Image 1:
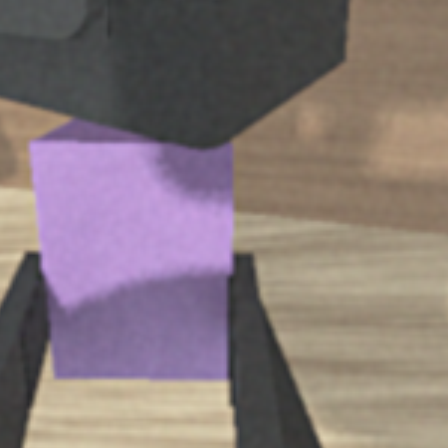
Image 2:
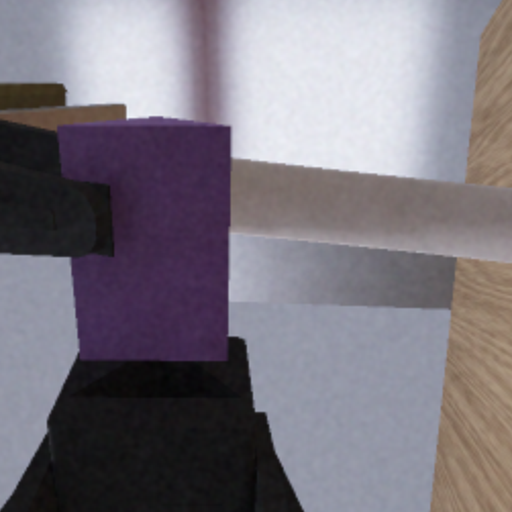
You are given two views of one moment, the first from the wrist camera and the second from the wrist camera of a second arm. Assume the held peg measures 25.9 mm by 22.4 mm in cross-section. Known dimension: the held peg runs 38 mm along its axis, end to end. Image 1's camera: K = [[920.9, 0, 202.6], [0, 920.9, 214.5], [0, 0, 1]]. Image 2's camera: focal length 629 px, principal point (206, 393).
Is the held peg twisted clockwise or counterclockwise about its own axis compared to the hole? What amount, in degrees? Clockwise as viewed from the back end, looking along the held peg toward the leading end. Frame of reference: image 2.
clockwise, 0.6°
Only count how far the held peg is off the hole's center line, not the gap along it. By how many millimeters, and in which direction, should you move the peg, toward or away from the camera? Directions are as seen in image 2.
2.5 mm away from the camera
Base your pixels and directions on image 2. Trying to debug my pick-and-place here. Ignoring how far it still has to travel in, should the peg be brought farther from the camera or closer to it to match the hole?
Farther
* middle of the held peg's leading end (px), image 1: (136, 119)
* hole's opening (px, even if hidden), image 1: (149, 68)
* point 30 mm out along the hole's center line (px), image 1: (155, 266)
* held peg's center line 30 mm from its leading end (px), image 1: (144, 305)
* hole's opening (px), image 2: (158, 375)
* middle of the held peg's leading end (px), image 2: (157, 343)
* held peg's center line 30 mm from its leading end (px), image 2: (151, 175)
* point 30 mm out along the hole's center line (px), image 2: (153, 219)
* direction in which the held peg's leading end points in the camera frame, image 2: [0.00, 0.89, 0.46]
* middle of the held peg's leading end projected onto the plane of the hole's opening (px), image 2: (158, 381)
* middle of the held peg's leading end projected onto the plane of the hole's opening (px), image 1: (134, 65)
